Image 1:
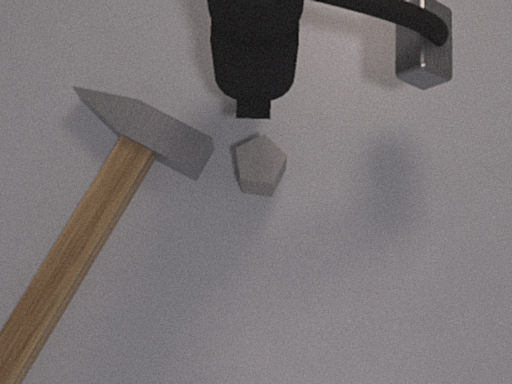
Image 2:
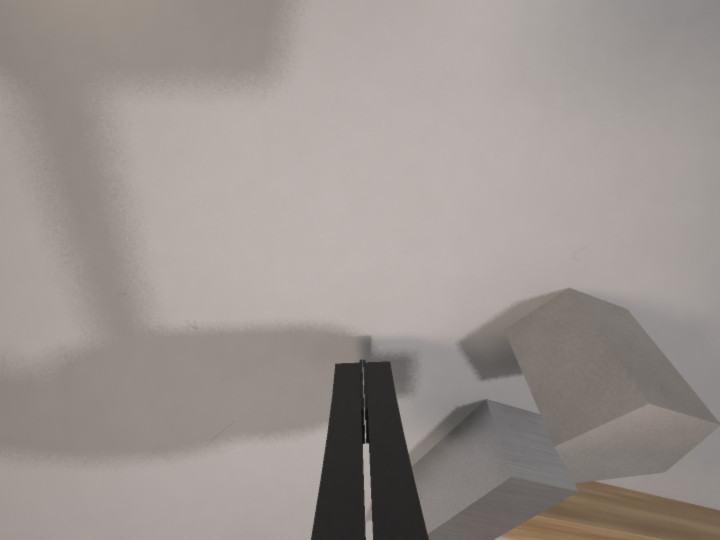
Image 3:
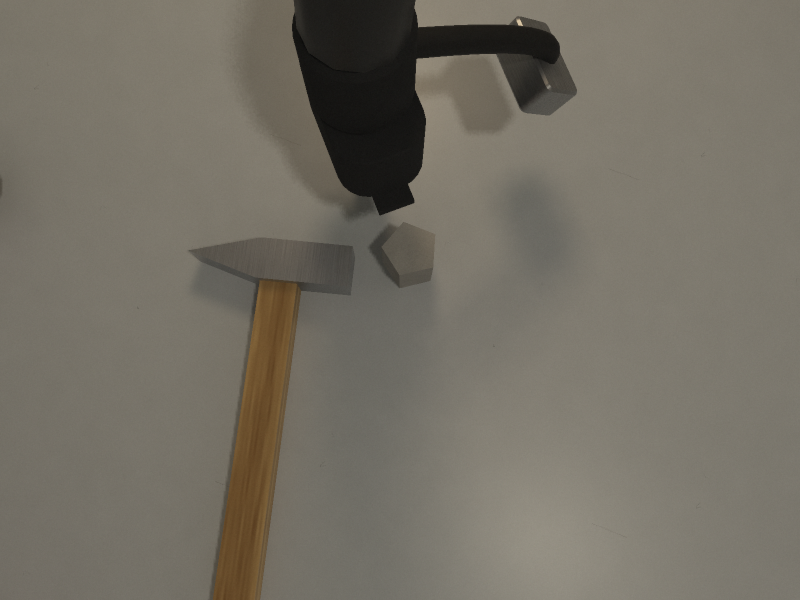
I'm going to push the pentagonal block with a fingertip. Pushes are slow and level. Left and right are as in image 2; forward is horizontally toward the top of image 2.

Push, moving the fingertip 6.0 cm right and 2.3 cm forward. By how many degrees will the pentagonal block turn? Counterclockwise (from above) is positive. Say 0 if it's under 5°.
-51
